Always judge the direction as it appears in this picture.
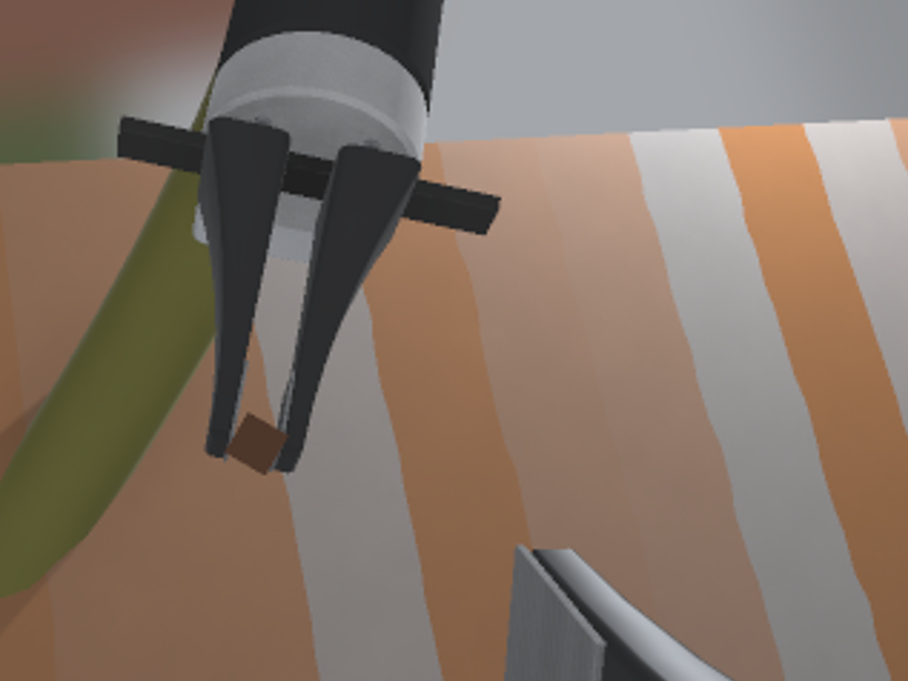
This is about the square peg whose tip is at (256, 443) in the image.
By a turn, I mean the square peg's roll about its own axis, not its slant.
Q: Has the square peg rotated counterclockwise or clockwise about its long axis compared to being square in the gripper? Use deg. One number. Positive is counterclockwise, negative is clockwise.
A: -18
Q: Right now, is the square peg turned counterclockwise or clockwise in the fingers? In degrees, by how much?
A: Clockwise, 18°
